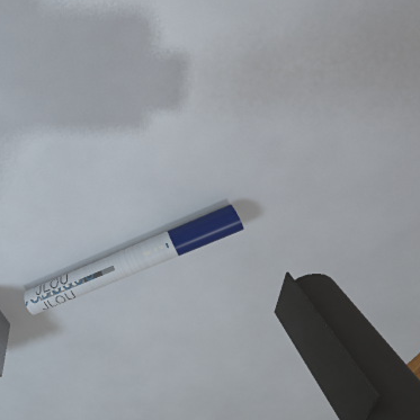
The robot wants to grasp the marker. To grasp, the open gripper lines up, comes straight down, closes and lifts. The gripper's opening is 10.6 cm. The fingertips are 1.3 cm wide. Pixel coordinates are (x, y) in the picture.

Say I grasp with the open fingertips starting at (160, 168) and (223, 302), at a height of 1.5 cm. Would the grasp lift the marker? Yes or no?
No
